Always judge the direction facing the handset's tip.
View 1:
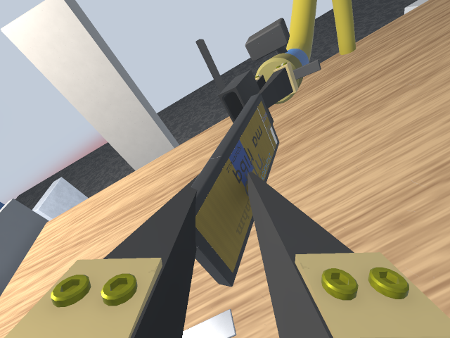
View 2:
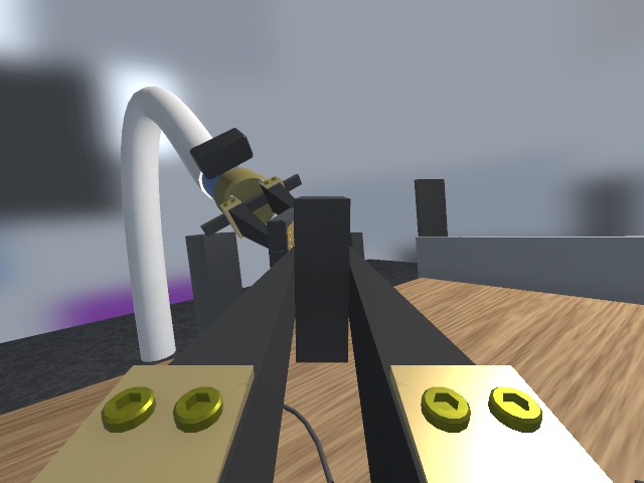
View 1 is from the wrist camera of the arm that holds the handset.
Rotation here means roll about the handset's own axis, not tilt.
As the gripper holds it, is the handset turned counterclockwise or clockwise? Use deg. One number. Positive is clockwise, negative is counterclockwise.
27
